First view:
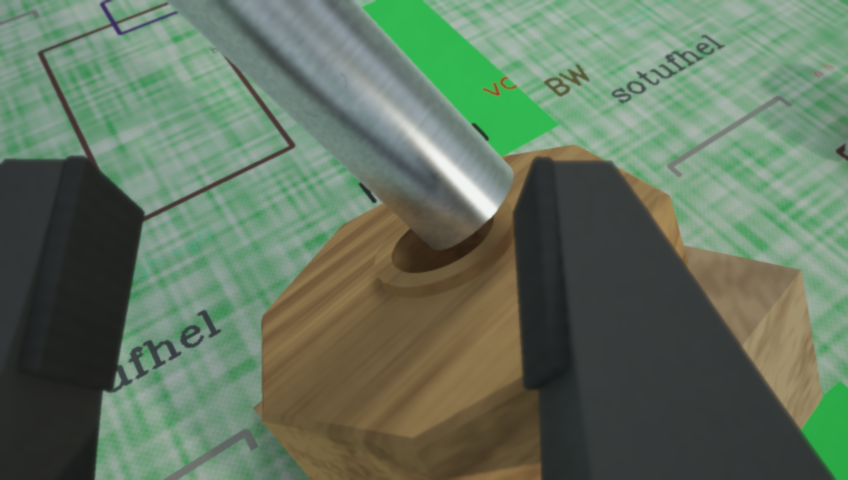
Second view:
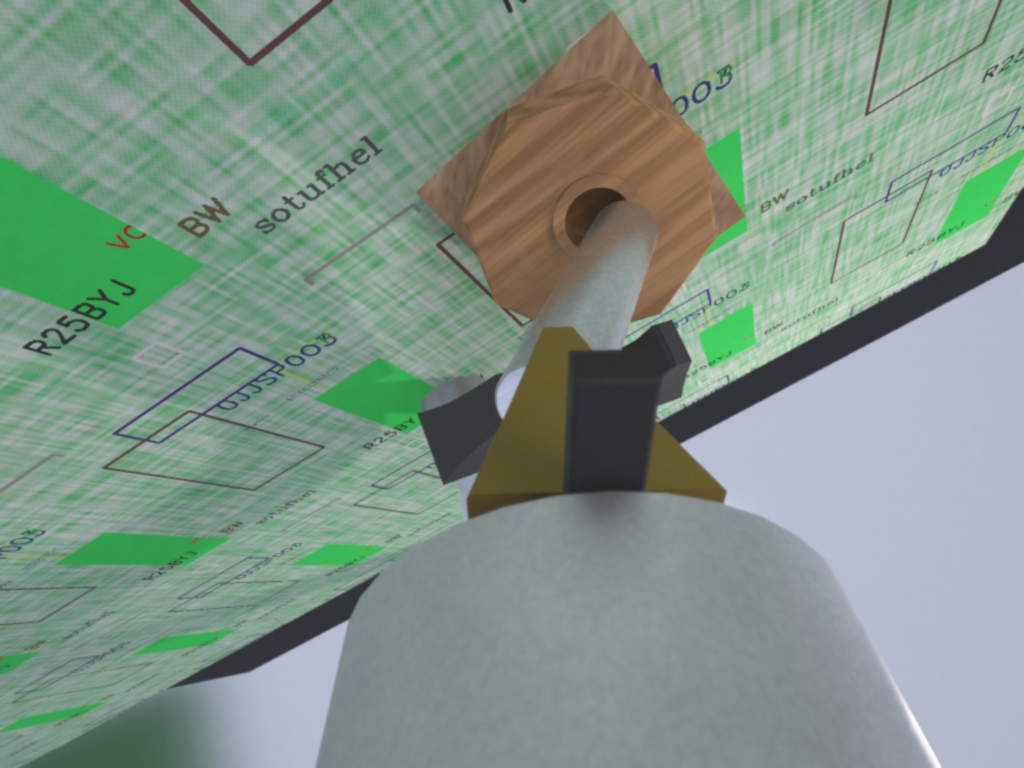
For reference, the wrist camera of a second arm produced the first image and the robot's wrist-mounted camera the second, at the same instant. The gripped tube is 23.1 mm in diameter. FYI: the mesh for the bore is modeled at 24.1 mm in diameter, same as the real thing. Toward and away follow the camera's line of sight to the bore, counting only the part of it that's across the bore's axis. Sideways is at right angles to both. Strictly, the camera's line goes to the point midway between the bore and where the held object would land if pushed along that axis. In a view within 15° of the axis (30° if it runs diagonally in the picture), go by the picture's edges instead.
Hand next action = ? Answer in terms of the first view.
Tilt the gripped tube's tail end 18.2 degrees to the right and 4.7 degrees toward the viewer, pivoting on its tip. Shift the gripped tube 8.1 mm to the left and 4.2 mm away from the viewer. Then slide it straight in.
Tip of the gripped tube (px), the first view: (469, 206)
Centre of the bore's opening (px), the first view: (441, 236)
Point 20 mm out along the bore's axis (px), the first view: (401, 158)
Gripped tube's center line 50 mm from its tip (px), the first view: (282, 20)
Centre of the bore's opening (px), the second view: (598, 221)
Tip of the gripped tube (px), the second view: (624, 233)
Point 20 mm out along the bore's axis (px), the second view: (606, 242)
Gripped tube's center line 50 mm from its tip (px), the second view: (597, 293)
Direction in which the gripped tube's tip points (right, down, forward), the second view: [0.30, -0.54, 0.78]
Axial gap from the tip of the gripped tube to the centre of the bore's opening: 5.7 mm
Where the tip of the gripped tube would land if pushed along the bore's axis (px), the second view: (622, 227)
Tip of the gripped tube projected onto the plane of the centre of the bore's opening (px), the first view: (479, 228)
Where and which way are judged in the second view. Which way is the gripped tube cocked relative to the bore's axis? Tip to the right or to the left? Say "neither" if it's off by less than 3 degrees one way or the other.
Right
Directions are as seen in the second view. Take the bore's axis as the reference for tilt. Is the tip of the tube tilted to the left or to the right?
The tip is tilted to the right.
